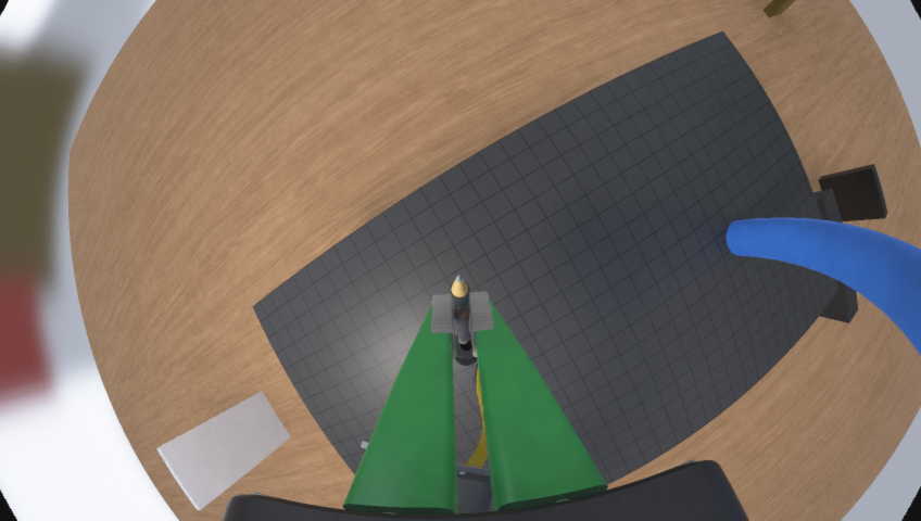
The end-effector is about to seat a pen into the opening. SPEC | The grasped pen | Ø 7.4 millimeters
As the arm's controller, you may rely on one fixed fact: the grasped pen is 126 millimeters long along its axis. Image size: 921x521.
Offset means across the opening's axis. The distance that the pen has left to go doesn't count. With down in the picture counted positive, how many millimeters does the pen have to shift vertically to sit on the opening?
-1.6 mm
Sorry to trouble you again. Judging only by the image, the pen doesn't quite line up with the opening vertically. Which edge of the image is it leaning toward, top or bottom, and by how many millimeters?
Bottom, 1.6 mm
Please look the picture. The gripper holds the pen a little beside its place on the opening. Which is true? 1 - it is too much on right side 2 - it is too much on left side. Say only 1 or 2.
2
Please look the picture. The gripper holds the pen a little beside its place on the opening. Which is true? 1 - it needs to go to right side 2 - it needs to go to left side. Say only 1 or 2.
1
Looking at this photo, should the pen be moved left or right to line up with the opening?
It should be moved right.
